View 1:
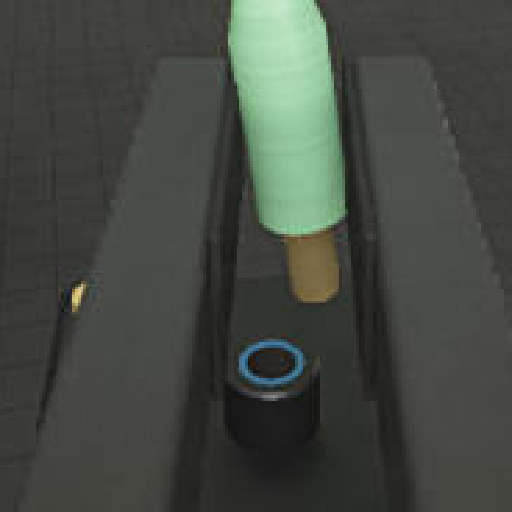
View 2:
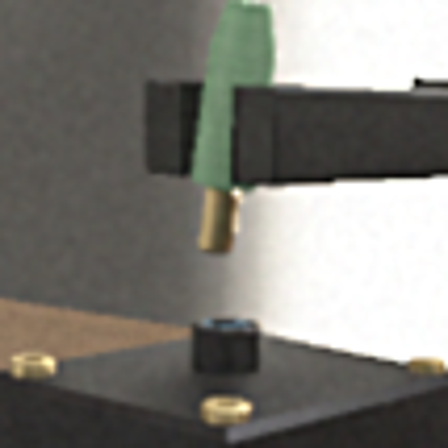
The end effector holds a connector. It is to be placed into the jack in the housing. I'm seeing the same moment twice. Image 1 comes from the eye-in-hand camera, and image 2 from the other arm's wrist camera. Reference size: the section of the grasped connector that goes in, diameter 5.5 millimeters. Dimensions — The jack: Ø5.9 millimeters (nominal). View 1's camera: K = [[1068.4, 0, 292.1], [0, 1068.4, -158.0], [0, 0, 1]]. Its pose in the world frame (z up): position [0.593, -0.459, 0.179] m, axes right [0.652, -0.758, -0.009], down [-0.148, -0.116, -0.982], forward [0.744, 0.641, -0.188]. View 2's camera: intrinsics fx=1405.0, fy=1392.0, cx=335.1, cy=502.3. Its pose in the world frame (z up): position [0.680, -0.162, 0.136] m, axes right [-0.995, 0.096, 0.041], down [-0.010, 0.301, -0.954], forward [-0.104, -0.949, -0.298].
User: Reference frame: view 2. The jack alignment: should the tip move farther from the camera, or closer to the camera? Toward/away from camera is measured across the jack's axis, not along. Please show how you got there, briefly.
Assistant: View 2: tip at (214, 253), jack at (226, 323)
View 1: tip at (317, 292), jack at (271, 362)
Let g be the gap along the axis, d the offset away from view 2's camera, and s the offset to the right in view 2
s ≈ -2.0 mm
In view 2 it looks 11.2 mm out along the axis: 0.98 g + 0.18 d = 11.2
In view 1 it looks 5.2 mm across the axis (right is positive): 0.73 d - 0.69 s = 5.2
Solving: g = 10.5 mm, d = 5.2 mm
So: closer
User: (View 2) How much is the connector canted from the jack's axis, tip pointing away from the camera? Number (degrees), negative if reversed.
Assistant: +4
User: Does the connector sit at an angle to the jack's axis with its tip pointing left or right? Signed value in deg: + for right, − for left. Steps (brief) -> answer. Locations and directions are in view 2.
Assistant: Tip at (214, 253)
30 mm back along its center line: (242, 61)
If it were straight, that would be at (217, 58)
The difference has a component of 24.5 px right
At about 6.55 px/mm, that's 24.5 / 6.55 = 3.7 mm
Its back end leans asin(3.7 / 30) = 7° that way, so its tip points left
So: -7
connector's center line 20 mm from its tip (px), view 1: (292, 132)
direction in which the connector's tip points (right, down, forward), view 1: [0.14, 0.96, 0.23]
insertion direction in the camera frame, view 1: [0.01, 0.98, 0.19]
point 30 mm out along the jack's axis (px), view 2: (229, 129)
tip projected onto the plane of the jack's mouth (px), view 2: (214, 316)
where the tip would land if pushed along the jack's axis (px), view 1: (317, 374)
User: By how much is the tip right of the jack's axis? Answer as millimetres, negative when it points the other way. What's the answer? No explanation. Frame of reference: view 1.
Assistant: +5.3
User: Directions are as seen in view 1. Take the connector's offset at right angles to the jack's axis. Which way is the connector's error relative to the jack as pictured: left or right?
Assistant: Right
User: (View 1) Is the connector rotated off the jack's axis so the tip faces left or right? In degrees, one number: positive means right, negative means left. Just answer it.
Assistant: +8
